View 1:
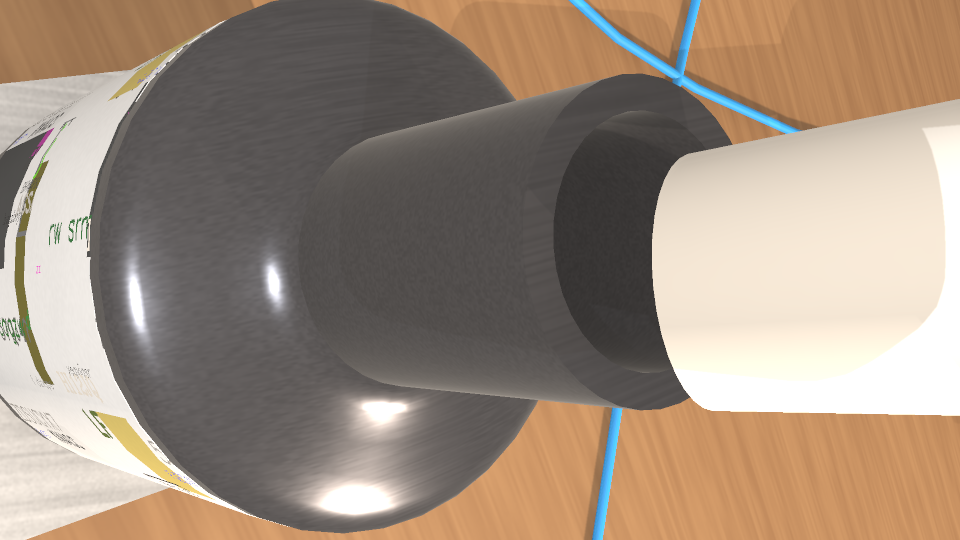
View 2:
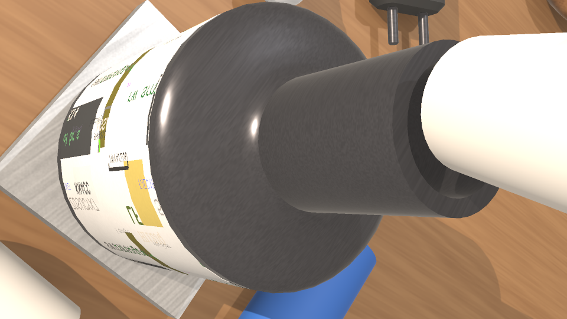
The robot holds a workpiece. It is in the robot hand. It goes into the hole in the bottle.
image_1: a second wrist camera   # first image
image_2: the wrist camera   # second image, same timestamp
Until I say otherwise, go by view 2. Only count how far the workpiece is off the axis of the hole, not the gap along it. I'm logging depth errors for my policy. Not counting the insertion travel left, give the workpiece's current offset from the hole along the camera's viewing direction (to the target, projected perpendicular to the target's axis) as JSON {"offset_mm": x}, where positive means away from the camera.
{"offset_mm": -2}
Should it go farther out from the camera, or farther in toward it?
Farther out from the camera, 2 mm.
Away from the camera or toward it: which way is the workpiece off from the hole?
toward
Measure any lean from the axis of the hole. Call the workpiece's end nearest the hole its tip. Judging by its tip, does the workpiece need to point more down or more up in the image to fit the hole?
down
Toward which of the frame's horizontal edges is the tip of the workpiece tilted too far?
Toward the top edge
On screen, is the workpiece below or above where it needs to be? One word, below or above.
above
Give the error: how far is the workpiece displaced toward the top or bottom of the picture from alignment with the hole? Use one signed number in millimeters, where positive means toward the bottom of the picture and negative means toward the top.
-3 mm
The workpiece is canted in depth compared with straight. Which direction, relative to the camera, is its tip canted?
Away from the camera
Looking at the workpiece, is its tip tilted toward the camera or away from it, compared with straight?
away
